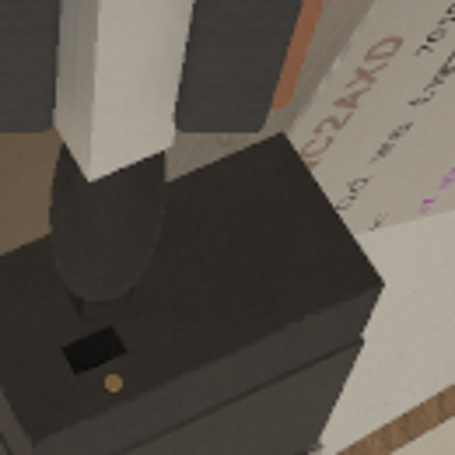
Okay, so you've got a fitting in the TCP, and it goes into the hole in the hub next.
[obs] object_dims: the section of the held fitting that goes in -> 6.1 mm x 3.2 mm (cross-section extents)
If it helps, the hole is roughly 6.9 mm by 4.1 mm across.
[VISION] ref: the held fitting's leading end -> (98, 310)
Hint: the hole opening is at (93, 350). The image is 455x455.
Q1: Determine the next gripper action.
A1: It's lined up and straight, so push it straight in.
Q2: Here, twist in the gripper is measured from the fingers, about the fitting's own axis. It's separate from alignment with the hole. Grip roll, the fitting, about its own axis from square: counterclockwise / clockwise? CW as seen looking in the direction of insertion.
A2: Counterclockwise
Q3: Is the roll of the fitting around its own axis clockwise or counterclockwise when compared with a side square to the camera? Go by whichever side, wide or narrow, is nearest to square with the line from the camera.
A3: Counterclockwise
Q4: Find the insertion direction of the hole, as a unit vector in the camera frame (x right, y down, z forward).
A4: [0.01, 0.37, 0.93]
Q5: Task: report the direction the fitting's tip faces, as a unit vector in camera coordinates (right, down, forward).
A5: [0.01, 0.37, 0.93]
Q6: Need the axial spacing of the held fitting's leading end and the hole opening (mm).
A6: 10.2
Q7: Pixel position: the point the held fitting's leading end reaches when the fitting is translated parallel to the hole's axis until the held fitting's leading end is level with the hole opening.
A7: (95, 351)
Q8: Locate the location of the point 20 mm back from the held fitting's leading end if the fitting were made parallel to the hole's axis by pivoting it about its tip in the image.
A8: (106, 214)
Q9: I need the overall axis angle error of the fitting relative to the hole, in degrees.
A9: 0
